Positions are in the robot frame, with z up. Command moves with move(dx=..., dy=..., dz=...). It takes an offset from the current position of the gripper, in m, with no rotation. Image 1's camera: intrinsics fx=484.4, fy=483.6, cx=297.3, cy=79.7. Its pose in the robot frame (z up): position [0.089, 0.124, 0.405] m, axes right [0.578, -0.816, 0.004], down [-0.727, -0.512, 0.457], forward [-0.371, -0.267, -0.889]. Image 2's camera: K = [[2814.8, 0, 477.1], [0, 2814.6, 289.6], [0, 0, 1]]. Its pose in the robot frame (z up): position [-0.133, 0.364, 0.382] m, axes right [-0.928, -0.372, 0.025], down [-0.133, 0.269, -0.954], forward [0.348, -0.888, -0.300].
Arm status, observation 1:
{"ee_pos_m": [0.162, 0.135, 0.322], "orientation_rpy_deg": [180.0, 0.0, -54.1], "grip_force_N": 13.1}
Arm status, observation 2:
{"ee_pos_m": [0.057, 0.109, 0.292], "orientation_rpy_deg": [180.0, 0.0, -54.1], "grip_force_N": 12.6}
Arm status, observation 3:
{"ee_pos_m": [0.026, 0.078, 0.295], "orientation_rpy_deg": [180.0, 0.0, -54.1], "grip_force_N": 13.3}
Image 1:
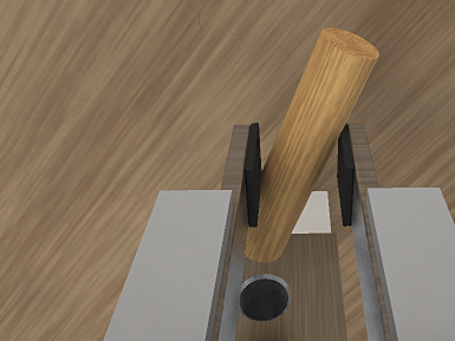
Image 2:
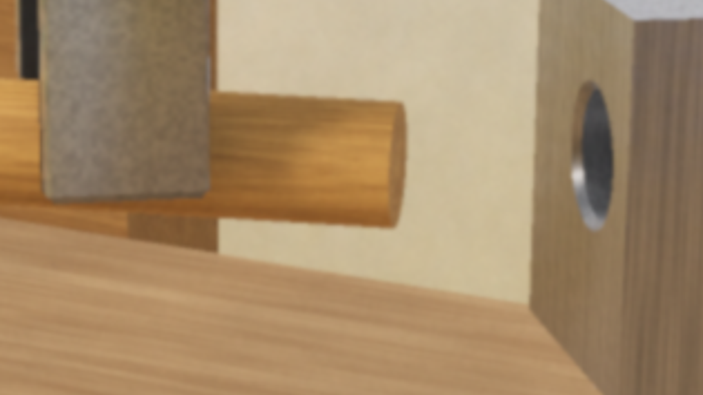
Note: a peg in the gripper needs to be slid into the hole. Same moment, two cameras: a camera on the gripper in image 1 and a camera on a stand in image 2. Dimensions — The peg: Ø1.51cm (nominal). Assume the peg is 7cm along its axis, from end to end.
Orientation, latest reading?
[180.0, 0.0, -54.1]
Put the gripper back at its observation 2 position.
move(dx=0.031, dy=0.031, dz=-0.003)
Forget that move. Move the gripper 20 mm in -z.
move(dx=0.000, dy=0.000, dz=-0.020)
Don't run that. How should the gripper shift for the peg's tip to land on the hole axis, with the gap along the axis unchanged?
move(dx=0.000, dy=0.000, dz=0.000)
